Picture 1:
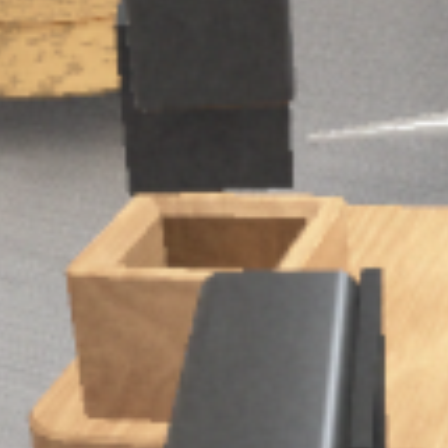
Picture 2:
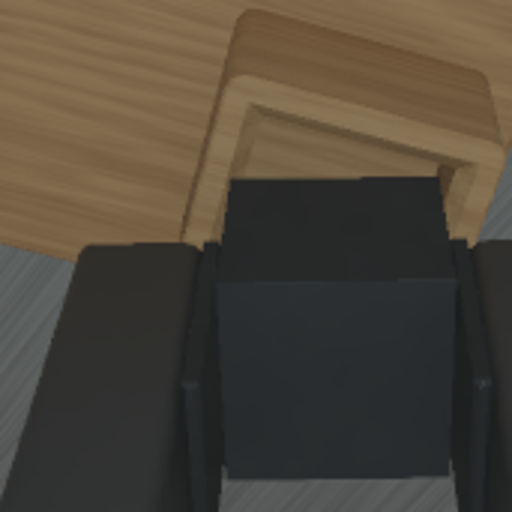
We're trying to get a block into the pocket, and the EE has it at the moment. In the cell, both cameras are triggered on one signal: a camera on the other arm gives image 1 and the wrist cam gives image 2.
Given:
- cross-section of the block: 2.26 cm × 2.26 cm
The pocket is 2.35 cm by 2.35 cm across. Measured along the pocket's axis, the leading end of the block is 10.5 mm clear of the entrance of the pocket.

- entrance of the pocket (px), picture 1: (210, 232)
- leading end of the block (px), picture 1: (212, 164)
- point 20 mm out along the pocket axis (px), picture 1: (197, 101)
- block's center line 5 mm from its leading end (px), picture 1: (210, 131)
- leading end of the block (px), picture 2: (335, 270)
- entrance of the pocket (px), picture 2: (332, 236)
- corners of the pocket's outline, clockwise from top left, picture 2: (260, 122), (458, 175), (397, 341), (211, 295)
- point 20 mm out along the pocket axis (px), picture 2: (331, 324)
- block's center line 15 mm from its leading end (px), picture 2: (336, 337)
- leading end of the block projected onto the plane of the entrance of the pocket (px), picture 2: (335, 226)
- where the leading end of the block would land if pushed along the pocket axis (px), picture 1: (219, 233)
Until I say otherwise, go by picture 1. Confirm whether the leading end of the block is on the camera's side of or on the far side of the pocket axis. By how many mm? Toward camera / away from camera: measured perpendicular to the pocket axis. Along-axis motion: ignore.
0.5 mm to the camera's side
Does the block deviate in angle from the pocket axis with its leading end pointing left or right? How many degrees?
2° left
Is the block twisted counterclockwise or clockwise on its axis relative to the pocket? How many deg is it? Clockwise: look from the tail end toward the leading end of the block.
17° counterclockwise
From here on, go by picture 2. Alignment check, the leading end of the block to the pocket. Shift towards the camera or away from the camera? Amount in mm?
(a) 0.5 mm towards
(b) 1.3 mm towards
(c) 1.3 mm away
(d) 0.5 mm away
c
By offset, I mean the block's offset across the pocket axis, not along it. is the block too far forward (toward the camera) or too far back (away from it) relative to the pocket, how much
too far forward, 1.3 mm
